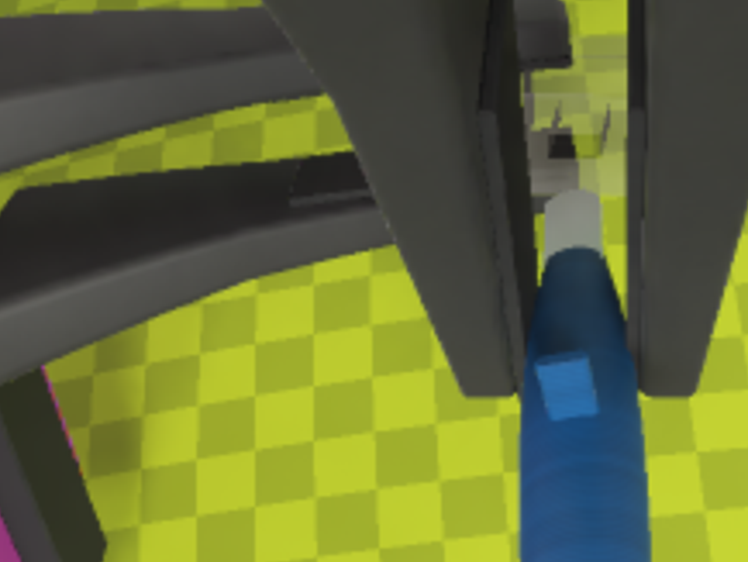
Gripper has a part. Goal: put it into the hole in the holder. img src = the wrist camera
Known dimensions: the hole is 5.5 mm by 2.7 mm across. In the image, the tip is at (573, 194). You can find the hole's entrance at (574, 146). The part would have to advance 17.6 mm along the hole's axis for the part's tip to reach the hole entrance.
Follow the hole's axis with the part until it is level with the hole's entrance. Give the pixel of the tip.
(590, 128)

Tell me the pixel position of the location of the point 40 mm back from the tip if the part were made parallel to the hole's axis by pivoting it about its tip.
(510, 442)

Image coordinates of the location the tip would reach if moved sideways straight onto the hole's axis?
(555, 214)

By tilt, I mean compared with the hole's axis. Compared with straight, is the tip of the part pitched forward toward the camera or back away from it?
The tip is pitched forward toward the camera.

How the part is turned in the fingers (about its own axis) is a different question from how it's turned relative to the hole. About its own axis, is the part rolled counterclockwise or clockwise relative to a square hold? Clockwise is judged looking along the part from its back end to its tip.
Counterclockwise

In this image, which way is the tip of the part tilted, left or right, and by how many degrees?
Left, 7.7 degrees

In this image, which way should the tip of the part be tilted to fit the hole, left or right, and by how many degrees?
Right, 7.7 degrees

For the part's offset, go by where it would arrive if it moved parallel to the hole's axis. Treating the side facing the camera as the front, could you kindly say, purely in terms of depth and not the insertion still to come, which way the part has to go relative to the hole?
Toward the back

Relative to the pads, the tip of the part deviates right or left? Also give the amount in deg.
Left, 2.9°

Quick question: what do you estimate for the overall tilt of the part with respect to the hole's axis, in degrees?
8.6°
